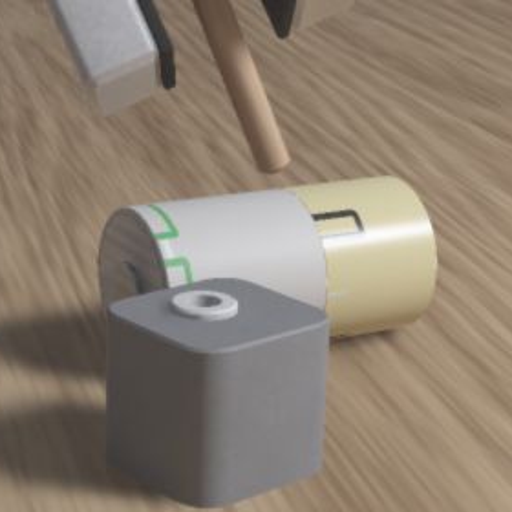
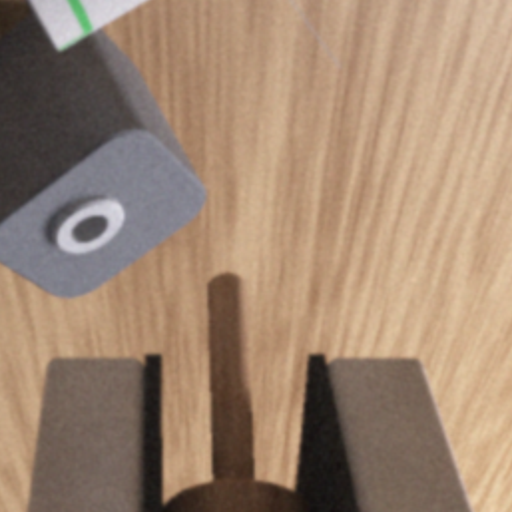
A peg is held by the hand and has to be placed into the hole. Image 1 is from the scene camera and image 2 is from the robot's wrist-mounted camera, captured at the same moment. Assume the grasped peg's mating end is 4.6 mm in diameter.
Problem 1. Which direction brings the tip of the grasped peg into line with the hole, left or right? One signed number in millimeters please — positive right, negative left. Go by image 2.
-12
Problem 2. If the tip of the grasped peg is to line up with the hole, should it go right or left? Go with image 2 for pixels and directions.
Left
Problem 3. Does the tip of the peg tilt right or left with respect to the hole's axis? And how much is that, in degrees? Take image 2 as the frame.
Right, 22 degrees
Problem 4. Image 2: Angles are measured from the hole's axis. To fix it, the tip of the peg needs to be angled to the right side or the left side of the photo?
It needs to be angled to the left side.
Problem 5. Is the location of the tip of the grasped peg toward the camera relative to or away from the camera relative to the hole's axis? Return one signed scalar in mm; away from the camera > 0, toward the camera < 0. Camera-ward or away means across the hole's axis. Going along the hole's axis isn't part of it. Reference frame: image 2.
-2
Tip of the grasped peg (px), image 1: (276, 169)
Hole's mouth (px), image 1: (203, 300)
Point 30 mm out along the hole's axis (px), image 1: (209, 80)
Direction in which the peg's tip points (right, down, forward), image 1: [0.36, 0.82, 0.45]
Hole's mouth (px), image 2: (89, 229)
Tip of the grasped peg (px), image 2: (226, 279)
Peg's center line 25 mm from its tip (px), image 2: (233, 477)
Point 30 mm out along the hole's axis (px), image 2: (188, 427)
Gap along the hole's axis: 17 mm
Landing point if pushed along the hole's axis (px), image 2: (168, 174)
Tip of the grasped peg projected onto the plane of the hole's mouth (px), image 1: (271, 285)
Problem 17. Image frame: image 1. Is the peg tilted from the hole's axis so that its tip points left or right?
Right
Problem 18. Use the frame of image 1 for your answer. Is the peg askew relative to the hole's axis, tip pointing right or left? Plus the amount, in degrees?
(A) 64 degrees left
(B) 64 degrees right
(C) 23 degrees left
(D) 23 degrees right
D
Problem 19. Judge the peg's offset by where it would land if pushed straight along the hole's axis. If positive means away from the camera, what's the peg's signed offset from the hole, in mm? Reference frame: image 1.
+7 mm
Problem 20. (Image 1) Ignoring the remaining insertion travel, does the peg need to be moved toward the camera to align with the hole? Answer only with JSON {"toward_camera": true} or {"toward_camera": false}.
{"toward_camera": true}
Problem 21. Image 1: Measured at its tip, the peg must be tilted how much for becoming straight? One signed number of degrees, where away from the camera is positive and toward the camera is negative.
-6°
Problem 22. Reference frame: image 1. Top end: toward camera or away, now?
toward
